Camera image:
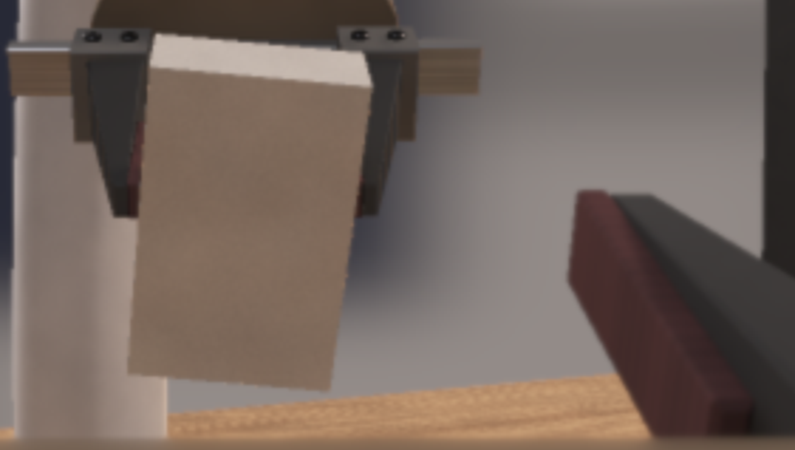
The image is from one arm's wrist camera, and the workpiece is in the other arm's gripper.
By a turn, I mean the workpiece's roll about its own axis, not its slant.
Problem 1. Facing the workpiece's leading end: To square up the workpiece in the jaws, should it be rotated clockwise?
No
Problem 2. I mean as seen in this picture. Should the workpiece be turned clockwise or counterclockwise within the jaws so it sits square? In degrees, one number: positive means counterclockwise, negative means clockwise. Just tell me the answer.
6
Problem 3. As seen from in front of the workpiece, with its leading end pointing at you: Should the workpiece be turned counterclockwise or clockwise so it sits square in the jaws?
Counterclockwise
